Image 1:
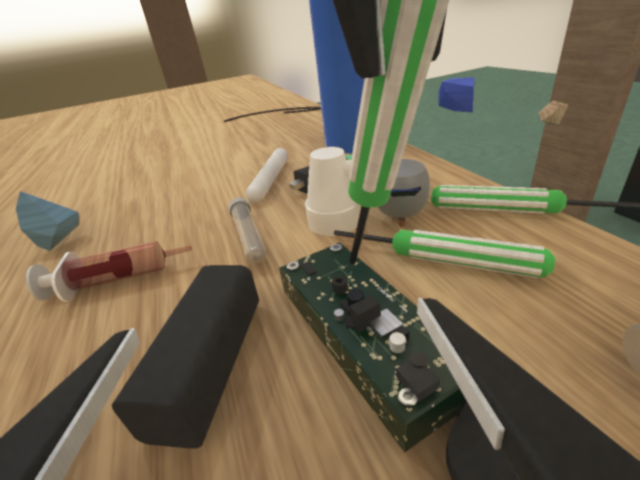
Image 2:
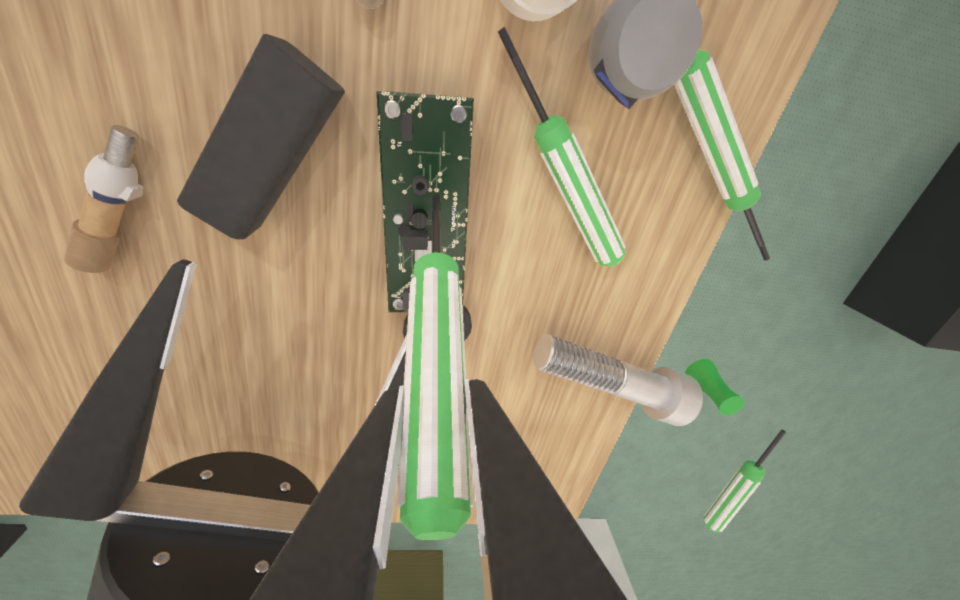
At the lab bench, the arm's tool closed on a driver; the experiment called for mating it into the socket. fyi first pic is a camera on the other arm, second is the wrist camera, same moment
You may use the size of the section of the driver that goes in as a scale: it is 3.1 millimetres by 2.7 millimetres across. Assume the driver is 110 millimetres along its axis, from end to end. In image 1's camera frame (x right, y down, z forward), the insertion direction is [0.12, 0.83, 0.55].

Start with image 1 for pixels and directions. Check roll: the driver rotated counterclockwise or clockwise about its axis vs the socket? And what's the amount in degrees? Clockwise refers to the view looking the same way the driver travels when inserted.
Unclear from this view: somewhere between 1° counterclockwise and 30° counterclockwise. A closer look or another angle would help.

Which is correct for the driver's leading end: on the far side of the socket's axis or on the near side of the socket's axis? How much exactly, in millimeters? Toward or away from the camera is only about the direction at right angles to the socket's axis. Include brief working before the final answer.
Image 1: leading end at (352, 261), socket at (339, 280)
Image 2: leading end at (436, 197), socket at (420, 186)
Let g be the gap along the axis, d the offset away from image 1's camera, and s the offset to the right in image 1
s ≈ 6.3 mm
In image 1 it looks 7.0 mm out along the axis: 0.77 g + 0.64 d - 0.02 s = 7.0
In image 2 it looks 2.4 mm out along the axis: 0.22 g - 0.92 d + 0.32 s = 2.4
Solving: g = 8.0 mm, d = 1.5 mm
So: 1.5 mm to the far side

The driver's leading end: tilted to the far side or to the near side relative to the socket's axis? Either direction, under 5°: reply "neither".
Far side

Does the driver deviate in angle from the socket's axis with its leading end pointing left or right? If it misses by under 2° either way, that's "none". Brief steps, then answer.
Leading end at (352, 261)
50 mm back along its center line: (375, 164)
If it were straight, that would be at (343, 142)
The difference has a component of 27.3 px right
At about 3.16 px/mm, that's 27.3 / 3.16 = 8.6 mm
Its back end leans asin(8.6 / 50) = 10° that way, so its leading end points left
So: Left
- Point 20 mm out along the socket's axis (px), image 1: (335, 241)
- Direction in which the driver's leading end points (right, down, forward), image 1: [-0.06, 0.63, 0.77]
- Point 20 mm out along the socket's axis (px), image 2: (418, 199)
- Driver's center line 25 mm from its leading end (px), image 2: (436, 240)
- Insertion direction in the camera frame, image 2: [-0.09, -0.48, 0.87]
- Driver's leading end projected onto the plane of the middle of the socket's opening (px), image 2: (436, 192)
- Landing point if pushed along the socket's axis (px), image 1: (354, 276)

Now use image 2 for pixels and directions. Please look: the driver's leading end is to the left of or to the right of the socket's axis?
Right

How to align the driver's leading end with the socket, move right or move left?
Left
